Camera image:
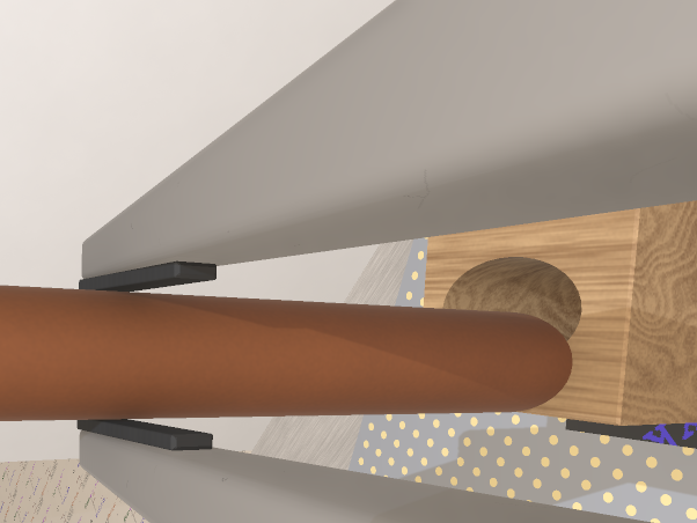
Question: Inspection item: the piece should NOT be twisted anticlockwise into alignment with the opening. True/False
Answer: True
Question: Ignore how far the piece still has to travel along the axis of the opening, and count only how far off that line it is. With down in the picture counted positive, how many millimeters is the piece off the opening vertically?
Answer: 10 mm
